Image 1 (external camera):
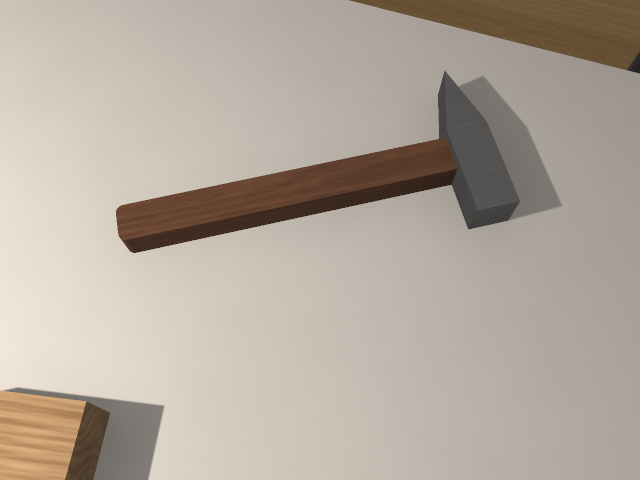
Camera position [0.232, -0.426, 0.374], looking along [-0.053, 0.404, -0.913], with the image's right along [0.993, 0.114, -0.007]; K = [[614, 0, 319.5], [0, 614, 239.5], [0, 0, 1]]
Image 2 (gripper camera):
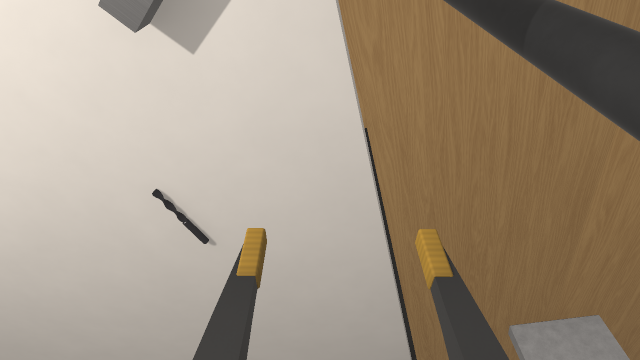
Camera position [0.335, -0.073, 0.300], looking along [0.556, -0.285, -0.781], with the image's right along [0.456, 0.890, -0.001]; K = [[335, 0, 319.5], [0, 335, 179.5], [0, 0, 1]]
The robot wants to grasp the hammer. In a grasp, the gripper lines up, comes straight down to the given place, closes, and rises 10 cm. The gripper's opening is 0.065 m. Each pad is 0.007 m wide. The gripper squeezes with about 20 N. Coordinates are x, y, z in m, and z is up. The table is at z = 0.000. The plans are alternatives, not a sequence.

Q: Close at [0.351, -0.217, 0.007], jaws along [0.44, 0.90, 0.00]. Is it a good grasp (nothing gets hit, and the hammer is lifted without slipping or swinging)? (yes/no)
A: no

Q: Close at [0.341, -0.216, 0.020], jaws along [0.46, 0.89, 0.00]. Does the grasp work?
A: No
